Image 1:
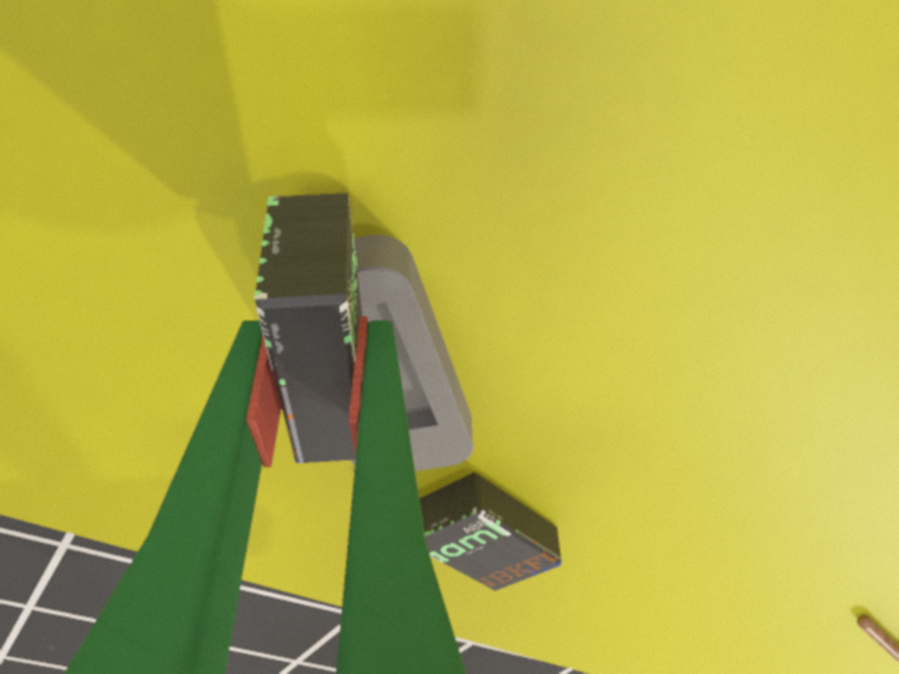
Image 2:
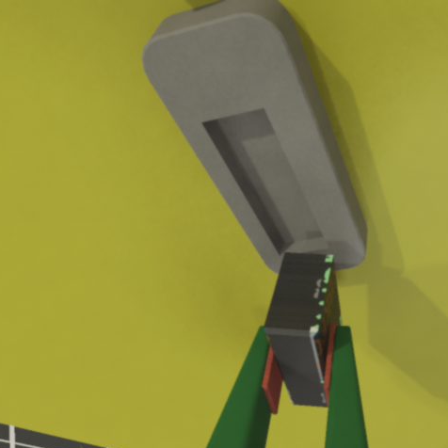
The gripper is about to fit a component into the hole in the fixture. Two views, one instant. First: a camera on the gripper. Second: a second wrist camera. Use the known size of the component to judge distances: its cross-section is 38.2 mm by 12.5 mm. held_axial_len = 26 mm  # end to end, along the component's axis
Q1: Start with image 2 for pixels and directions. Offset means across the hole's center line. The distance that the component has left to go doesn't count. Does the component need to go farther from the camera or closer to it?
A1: Closer to the camera, by 28.6 mm.
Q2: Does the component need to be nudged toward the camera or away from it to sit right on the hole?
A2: Toward it
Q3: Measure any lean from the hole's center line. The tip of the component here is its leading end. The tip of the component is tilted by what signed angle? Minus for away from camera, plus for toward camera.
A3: +1.9°
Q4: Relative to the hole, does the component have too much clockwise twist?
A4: Yes.
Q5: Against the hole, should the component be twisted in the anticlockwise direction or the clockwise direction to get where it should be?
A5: anticlockwise
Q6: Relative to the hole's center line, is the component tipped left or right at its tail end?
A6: left
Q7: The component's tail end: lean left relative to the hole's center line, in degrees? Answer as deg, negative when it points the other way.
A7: 2.7
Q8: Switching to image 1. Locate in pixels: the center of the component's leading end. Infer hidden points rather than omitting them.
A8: (323, 281)
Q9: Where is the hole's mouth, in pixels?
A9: (381, 375)
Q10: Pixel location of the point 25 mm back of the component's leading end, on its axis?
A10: (317, 389)
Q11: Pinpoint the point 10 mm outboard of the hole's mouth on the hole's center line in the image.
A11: (379, 412)
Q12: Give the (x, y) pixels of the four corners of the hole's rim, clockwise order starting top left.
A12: (314, 316), (386, 302), (438, 425), (377, 435)
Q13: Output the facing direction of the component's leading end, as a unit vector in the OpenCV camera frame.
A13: [-0.08, -0.72, 0.69]
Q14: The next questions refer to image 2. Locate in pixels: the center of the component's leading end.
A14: (318, 298)
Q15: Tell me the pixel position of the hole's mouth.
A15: (272, 193)
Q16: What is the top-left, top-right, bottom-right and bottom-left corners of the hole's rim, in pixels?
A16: (201, 122), (263, 107), (328, 248), (279, 256)
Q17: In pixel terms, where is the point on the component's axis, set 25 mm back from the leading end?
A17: (302, 373)
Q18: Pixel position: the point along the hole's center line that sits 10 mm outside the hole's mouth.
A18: (265, 221)
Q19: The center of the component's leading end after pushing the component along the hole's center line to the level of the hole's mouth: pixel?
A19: (320, 283)
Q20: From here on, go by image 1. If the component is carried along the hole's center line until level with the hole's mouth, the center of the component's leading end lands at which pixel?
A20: (325, 259)
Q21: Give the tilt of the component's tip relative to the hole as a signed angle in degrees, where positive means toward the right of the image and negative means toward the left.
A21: -3.0°
